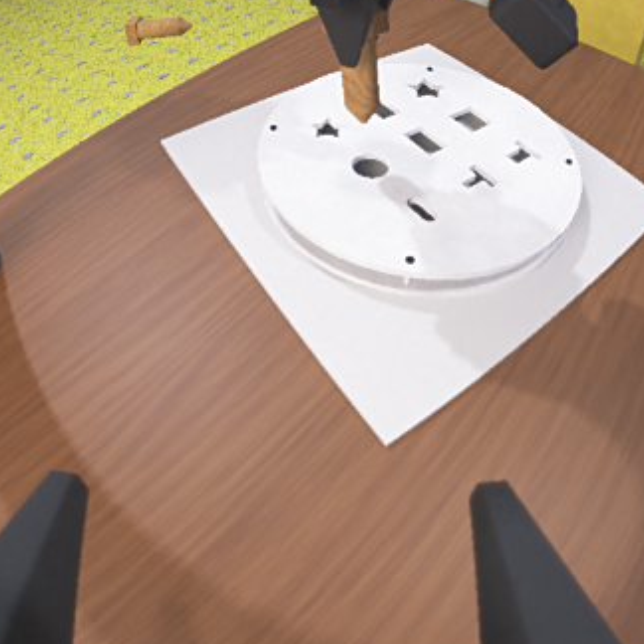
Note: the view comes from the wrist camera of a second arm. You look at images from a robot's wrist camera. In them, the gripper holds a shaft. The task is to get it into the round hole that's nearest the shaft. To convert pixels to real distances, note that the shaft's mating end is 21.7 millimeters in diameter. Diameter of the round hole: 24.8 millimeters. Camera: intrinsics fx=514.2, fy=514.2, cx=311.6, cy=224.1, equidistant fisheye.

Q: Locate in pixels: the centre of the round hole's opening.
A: (371, 164)

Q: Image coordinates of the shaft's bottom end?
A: (363, 122)

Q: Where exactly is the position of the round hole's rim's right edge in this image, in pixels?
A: (389, 165)

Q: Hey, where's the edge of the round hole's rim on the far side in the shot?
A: (371, 153)

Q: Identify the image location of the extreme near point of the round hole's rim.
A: (370, 177)

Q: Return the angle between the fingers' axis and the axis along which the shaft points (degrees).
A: 6°

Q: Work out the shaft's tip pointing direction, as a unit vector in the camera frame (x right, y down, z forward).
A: [0.13, 0.71, 0.69]

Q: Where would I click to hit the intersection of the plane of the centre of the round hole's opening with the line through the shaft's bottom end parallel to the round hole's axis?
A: (362, 163)

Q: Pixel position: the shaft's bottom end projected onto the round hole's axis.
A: (373, 123)
